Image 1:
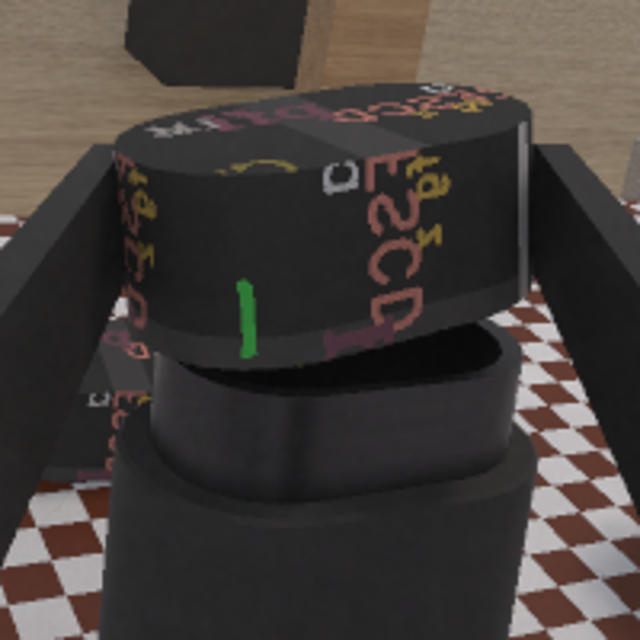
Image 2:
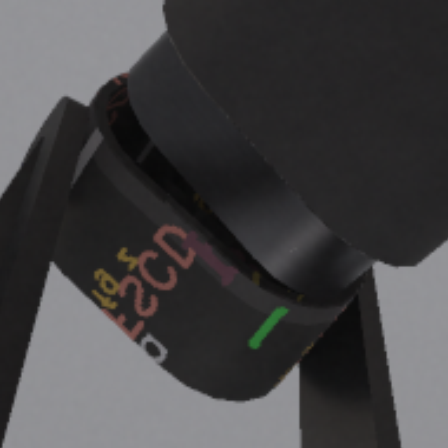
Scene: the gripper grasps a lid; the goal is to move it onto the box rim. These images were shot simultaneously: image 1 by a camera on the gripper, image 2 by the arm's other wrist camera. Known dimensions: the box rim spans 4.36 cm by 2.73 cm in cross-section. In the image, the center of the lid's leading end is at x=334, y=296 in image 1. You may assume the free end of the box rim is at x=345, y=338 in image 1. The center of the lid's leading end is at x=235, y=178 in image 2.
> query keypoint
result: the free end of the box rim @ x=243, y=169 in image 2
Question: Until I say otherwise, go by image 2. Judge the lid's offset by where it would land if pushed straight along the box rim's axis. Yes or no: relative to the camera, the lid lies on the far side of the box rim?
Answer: Yes

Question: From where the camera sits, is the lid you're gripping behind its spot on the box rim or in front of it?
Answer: Behind

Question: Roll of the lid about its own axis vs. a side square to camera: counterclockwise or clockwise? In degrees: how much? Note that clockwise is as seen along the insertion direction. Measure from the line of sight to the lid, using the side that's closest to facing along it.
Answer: 8 deg counterclockwise

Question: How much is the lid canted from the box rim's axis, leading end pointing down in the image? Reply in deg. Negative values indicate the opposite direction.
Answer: -9

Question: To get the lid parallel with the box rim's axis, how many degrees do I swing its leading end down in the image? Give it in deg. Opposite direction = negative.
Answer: 9

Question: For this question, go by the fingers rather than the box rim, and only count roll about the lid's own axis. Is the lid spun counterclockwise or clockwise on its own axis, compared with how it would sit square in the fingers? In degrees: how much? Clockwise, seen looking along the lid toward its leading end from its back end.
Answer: 29 deg counterclockwise

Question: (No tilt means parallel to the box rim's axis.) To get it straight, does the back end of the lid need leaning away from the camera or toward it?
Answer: Toward the camera

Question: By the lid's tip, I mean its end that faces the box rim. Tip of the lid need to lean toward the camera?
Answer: No
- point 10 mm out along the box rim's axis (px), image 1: x=355, y=256
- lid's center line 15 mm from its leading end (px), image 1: x=329, y=173
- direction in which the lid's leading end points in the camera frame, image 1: [0.04, 0.97, 0.24]
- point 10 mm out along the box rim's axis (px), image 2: x=199, y=210
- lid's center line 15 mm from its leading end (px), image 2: x=185, y=245
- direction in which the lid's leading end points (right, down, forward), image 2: [0.54, -0.76, -0.37]
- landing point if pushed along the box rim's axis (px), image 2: x=252, y=162
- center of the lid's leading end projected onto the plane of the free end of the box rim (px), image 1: x=331, y=327

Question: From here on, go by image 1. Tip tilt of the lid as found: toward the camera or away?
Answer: As found, the tip is tilted 2° away from the camera.
